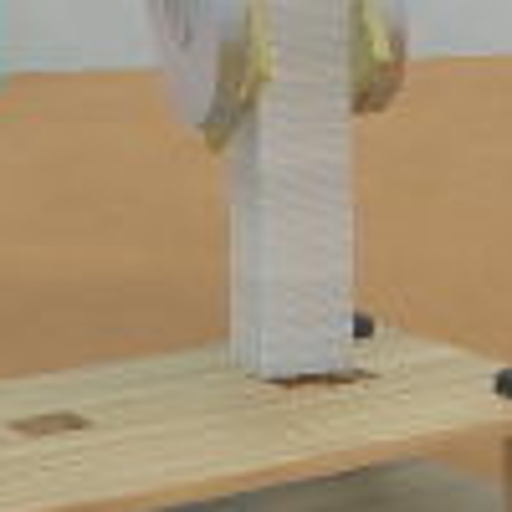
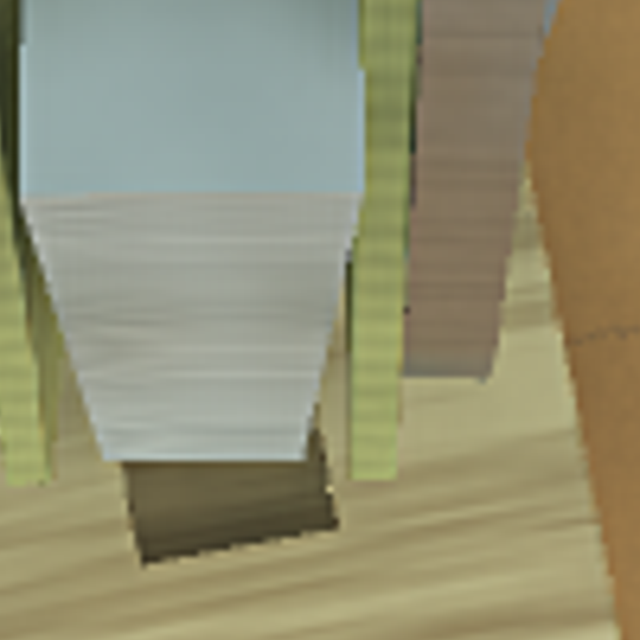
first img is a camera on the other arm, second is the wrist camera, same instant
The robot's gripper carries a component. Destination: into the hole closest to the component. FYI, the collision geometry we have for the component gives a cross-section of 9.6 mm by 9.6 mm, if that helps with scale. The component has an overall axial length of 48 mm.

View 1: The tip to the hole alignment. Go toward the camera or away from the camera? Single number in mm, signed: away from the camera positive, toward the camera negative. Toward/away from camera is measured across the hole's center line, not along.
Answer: -3.8
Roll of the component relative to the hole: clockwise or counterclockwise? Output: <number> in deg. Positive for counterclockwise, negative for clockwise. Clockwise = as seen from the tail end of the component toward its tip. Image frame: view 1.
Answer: -11
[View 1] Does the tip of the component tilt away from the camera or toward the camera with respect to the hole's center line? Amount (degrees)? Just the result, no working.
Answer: Toward, 1°
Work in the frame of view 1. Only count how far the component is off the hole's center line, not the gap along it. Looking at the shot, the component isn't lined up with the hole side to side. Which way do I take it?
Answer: Right
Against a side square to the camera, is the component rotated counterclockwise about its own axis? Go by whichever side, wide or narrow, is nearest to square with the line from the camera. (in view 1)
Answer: Yes
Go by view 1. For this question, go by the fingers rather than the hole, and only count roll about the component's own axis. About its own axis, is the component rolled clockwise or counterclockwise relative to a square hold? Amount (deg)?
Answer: 0°
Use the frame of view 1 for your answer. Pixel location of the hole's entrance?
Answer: (314, 375)
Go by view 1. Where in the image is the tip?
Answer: (291, 364)
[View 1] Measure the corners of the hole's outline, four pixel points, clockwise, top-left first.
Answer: (246, 374), (331, 359), (384, 376), (297, 393)
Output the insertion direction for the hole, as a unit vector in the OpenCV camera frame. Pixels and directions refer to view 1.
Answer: [0.05, 1.00, -0.04]
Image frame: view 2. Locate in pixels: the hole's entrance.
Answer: (220, 450)
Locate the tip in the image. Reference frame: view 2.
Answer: (203, 364)
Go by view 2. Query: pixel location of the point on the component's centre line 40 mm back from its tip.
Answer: (194, 117)
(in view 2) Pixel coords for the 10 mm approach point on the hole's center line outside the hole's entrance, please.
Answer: (212, 413)
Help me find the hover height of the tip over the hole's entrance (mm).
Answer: 0.4 mm
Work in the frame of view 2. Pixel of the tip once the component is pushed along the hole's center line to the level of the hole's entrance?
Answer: (203, 365)
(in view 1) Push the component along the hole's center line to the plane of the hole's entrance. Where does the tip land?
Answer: (291, 367)
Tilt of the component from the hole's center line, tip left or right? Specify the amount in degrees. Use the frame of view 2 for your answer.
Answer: Left, 2°
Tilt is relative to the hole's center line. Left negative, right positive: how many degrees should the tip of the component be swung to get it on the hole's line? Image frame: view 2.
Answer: 2°
